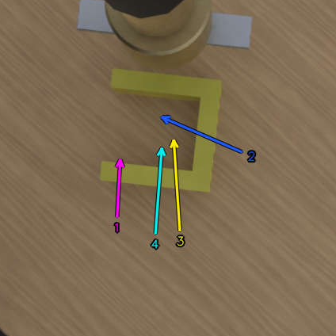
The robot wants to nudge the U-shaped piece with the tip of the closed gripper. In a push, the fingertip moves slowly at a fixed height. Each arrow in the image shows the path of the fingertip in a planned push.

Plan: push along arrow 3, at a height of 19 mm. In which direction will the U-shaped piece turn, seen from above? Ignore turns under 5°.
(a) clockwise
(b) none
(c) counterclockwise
b
